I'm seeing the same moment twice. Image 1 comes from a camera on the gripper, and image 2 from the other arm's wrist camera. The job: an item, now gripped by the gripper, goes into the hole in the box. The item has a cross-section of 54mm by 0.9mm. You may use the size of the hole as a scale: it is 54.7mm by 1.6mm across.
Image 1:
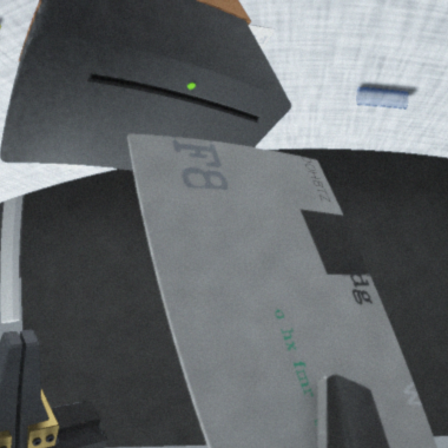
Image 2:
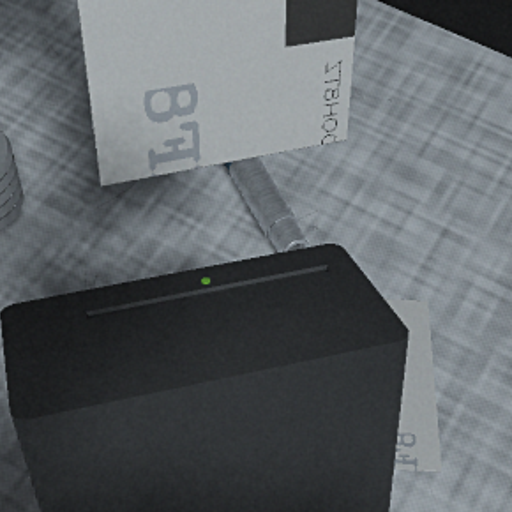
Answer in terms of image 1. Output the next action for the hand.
Twist the item 6° clockwise, as seen from its back end. Shift the item 8.6 mm to the left and 1.0 mm nearer to the camera. Then slide it straight in.

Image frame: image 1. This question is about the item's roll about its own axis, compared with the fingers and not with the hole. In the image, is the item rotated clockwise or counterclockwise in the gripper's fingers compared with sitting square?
counterclockwise

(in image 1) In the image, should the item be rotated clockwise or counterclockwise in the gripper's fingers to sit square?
clockwise
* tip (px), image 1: [233, 145]
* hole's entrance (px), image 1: [183, 96]
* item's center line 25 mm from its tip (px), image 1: [262, 220]
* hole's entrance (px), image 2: [210, 291]
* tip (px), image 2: [227, 162]
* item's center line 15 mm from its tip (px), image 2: [226, 87]
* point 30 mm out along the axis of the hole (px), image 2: [200, 160]
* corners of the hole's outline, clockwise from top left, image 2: [92, 312], [322, 267], [325, 270], [93, 316]
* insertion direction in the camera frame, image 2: [0.08, 0.75, 0.66]
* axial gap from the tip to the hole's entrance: 26.3 mm
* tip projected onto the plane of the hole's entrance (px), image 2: [234, 273]
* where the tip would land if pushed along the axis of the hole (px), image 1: [214, 89]
